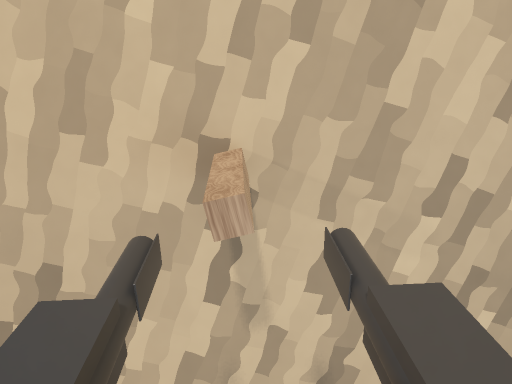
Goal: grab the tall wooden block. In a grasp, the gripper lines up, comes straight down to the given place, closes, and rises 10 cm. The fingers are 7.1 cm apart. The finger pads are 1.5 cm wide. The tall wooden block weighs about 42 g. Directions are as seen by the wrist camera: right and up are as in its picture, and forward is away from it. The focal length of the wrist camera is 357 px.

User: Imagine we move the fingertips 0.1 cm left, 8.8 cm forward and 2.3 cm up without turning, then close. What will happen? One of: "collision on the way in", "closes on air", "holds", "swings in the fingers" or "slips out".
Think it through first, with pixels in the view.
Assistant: Open fingertips: (193, 194) and (298, 191)
Their height above the table: 7.2 cm
Way in: clear.
The fingers overlap it by 4.2 cm from their tips.
Width at the pads: 2.9 cm
Once gripped, the pads press on it head-on.
Weight: about 42 g
Center of mass: (230, 185), 0.0 cm horizontally from the middle of where it's gripped
The pads can hold that.
Answer: holds

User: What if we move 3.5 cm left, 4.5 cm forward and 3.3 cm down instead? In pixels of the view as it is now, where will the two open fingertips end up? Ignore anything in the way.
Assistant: (118, 294) and (246, 288)

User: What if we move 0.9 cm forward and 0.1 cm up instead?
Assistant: (166, 243) and (320, 237)

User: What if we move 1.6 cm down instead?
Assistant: (160, 286) and (324, 278)

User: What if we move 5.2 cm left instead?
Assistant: (38, 248) and (204, 241)

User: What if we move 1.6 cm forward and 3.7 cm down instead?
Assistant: (169, 320) and (317, 313)

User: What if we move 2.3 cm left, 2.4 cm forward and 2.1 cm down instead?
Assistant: (126, 284) and (269, 277)

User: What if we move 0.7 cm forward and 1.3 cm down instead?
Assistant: (164, 275) and (321, 268)

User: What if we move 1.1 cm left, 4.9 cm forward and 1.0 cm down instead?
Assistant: (163, 252) and (288, 247)
